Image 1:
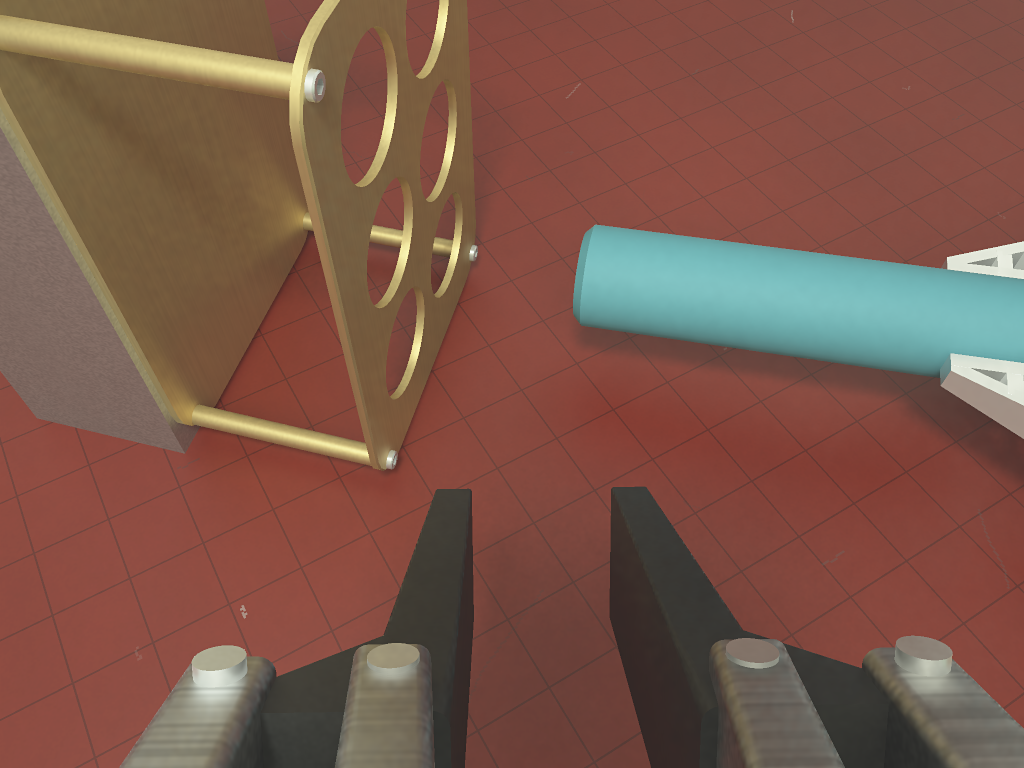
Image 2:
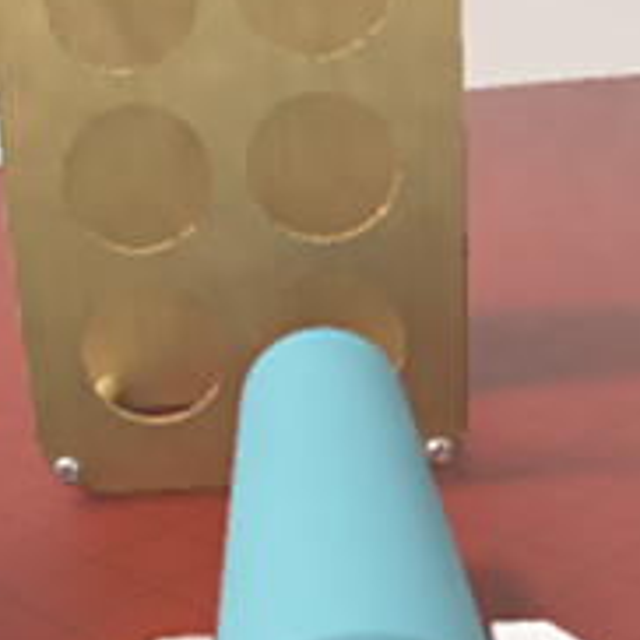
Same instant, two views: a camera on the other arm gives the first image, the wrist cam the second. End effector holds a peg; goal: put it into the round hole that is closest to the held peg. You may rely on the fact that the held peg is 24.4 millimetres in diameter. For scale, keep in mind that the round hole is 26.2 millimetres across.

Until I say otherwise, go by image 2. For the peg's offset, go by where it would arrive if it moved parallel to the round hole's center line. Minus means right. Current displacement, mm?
1 mm

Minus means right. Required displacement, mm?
-1 mm

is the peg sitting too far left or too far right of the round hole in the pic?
too far left

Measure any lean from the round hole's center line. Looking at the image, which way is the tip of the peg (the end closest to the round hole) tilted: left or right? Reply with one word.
left

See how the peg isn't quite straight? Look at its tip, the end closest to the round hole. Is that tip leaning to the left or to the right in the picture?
Left

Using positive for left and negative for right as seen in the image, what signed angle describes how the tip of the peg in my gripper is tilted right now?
1.8°

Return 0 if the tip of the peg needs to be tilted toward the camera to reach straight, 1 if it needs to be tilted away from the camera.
0

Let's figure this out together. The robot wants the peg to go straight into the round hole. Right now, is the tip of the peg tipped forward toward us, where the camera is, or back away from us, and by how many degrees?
Back away from us, 2.6 degrees.
